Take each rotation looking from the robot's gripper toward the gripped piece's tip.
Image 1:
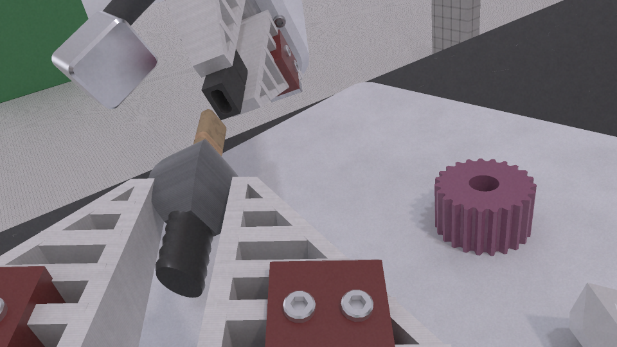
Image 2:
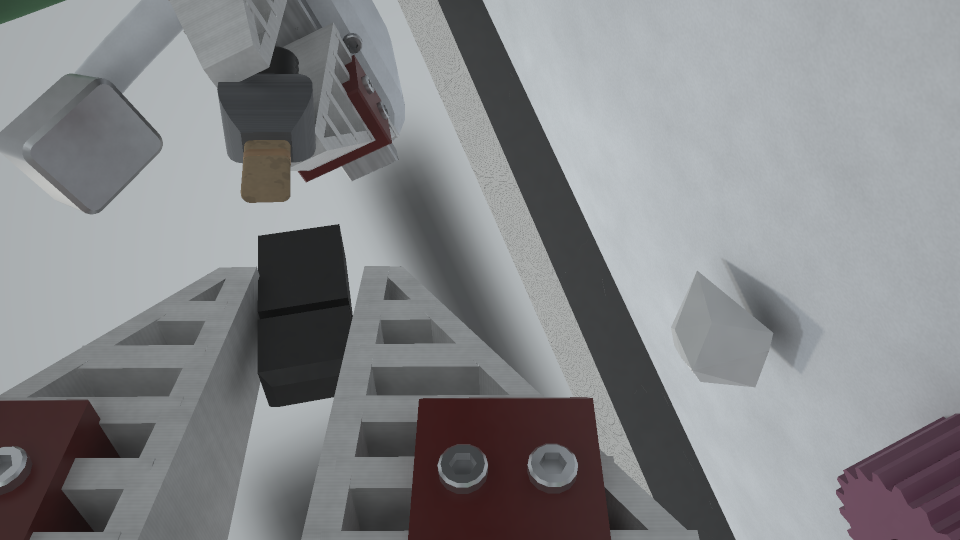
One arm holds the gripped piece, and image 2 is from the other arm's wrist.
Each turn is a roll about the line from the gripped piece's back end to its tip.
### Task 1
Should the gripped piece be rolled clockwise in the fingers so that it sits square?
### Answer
Yes
